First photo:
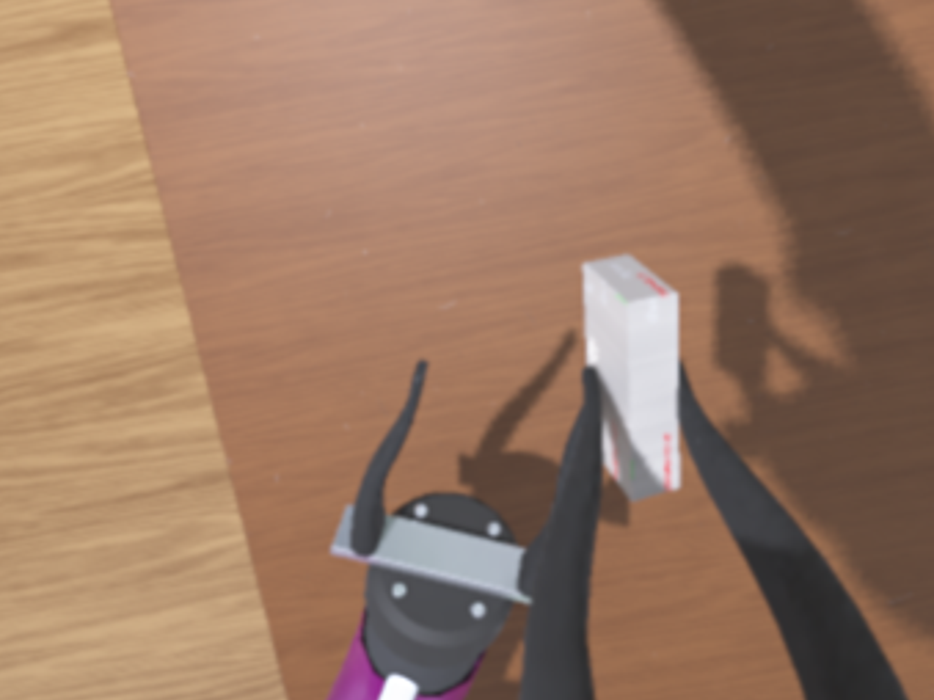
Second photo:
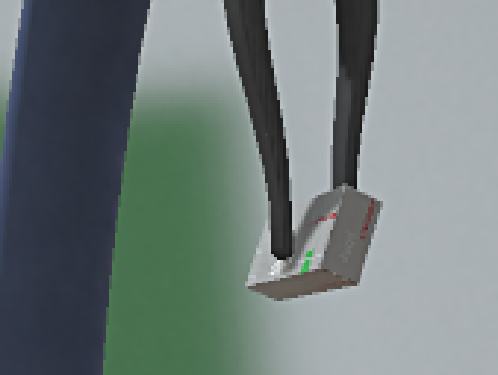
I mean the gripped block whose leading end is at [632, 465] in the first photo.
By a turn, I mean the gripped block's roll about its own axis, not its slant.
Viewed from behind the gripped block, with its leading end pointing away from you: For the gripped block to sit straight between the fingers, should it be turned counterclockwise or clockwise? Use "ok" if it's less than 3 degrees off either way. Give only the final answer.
clockwise
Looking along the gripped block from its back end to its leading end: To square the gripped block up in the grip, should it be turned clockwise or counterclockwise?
clockwise
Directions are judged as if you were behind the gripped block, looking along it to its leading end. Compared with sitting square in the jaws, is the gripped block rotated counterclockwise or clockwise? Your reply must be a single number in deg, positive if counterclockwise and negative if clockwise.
20
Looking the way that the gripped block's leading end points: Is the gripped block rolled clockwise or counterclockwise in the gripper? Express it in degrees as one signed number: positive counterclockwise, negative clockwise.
20
